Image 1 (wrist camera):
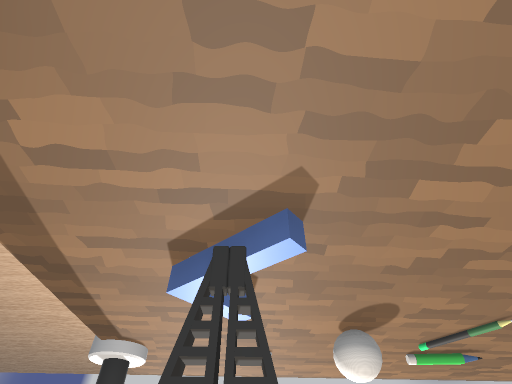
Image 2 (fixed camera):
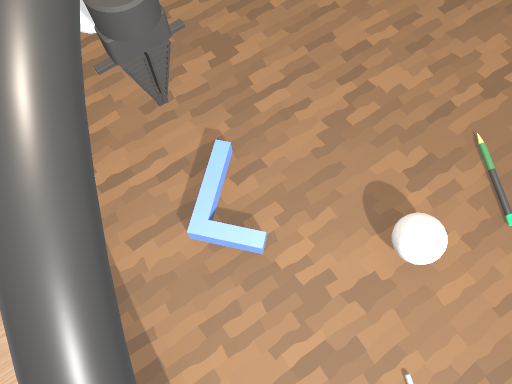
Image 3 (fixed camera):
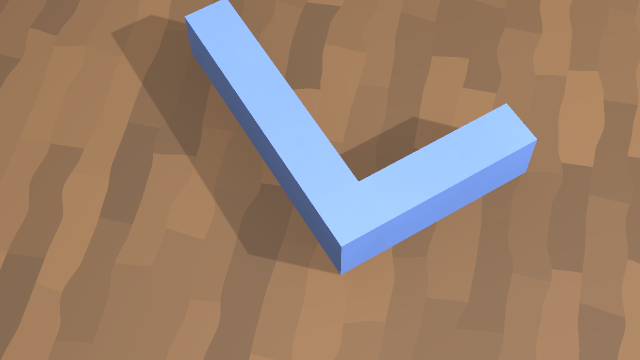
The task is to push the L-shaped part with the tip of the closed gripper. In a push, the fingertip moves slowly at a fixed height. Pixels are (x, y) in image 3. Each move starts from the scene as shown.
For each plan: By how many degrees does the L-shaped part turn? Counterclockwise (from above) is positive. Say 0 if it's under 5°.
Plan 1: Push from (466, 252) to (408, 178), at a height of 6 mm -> 11
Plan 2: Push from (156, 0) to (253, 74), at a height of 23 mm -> 0
